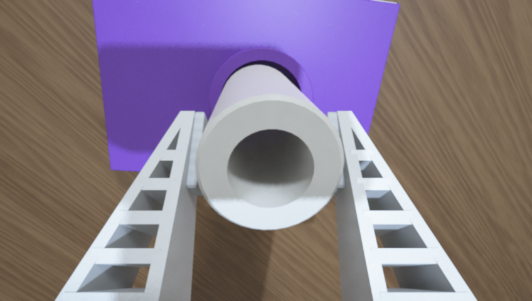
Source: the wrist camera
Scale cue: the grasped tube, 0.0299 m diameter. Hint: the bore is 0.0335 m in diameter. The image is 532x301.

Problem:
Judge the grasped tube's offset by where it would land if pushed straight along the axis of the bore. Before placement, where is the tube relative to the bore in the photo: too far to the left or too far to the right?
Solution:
It's too far to the left.
